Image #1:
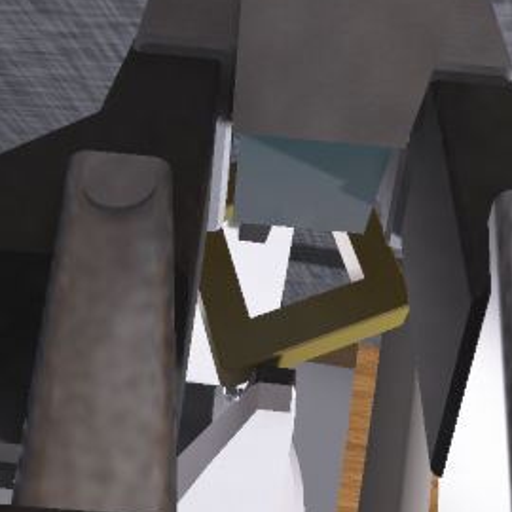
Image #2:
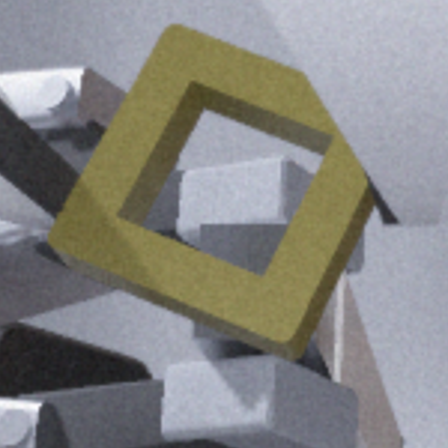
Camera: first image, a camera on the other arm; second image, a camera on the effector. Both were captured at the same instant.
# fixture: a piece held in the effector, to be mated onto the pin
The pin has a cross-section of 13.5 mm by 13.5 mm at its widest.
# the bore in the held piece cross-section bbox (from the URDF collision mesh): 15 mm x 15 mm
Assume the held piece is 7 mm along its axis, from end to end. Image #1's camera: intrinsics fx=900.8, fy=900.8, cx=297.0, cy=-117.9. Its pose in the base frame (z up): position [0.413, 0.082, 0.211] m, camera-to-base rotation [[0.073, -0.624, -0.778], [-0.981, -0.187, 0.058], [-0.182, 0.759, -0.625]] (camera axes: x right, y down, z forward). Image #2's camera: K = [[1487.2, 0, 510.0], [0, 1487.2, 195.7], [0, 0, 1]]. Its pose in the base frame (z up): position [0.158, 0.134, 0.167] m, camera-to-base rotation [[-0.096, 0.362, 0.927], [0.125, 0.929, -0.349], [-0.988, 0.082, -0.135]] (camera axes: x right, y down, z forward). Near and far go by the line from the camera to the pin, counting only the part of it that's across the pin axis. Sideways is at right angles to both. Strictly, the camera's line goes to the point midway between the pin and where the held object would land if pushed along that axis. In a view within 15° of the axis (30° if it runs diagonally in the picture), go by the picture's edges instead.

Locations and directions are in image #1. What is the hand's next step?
Twist the piece 22.9° anticlockwise, as seen from its tail end. Shift the piece 2.1 mm nearer to the camera. Then push it straight on.
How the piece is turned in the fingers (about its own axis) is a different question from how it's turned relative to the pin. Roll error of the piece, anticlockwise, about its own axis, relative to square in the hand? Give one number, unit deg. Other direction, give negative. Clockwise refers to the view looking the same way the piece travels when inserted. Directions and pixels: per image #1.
-22.9
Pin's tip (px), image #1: [301, 166]
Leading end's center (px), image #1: [288, 239]
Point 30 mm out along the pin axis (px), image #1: [279, 273]
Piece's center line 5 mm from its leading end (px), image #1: [285, 255]
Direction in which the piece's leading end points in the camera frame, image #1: [0.08, -0.70, -0.71]
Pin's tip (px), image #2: [256, 280]
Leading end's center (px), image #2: [238, 202]
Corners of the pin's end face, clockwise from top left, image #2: [200, 223], [319, 223], [314, 339], [191, 339]
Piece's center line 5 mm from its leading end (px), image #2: [229, 182]
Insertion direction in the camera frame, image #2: [0.00, 0.35, 0.94]
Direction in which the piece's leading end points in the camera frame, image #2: [0.00, 0.36, 0.93]
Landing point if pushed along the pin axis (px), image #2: [275, 276]
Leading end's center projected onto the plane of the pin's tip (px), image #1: [306, 149]
